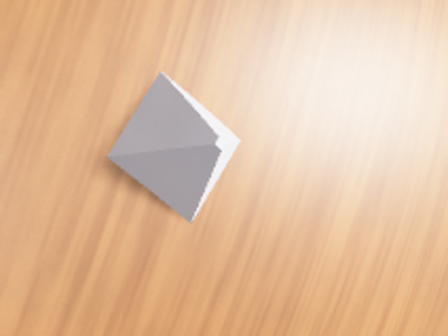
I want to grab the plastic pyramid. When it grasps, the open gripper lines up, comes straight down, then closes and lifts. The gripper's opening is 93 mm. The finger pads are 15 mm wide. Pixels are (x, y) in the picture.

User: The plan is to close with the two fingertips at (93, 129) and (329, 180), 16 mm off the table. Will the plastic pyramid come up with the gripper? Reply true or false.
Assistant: false
